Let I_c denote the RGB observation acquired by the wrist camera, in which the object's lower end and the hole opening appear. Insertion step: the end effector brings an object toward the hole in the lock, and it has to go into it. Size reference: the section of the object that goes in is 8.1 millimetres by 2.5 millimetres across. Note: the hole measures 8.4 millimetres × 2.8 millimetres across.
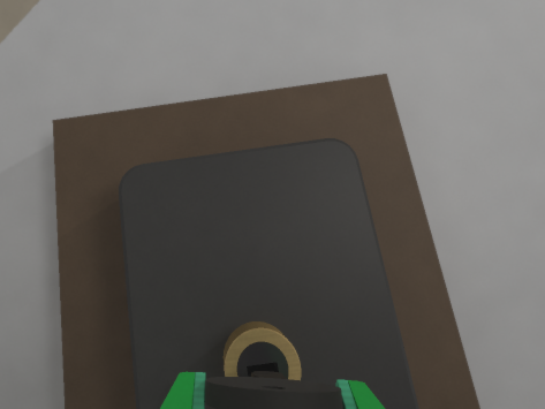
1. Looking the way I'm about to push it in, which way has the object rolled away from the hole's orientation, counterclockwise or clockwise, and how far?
Clockwise, 10°.
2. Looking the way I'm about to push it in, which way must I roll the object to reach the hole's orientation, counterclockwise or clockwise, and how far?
Counterclockwise, 10°.
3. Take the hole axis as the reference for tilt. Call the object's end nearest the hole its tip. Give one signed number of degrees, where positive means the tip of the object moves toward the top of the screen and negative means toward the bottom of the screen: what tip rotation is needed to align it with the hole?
9
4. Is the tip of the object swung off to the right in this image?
Yes.
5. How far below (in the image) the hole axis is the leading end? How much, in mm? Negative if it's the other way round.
0.6
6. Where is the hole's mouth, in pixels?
[262, 369]
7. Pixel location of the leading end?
[265, 376]
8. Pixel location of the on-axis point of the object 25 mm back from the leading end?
[268, 386]
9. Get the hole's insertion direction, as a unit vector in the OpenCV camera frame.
[0.04, 0.28, 0.96]
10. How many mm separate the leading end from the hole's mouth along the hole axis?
Unclear from nearly end-on: roughly 0 to 6 mm. A side view would settle it.
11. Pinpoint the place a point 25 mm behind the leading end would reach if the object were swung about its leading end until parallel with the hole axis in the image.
[278, 408]
